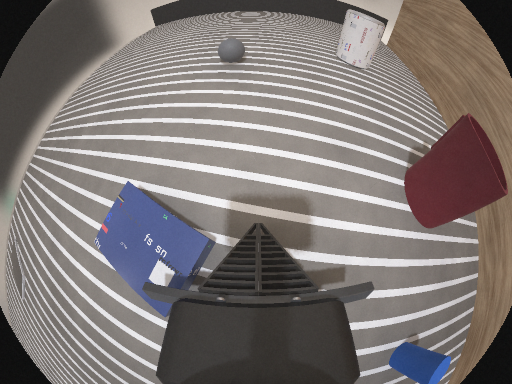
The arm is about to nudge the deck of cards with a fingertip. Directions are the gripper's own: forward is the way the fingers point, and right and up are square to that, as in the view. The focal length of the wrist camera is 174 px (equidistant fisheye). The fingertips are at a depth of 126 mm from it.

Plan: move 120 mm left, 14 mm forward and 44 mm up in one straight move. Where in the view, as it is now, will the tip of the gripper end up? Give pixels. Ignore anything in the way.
(118, 168)

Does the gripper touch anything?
Yes.

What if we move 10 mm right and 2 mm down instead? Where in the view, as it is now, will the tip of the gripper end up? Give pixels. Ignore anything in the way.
(271, 227)

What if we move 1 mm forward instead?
(258, 224)
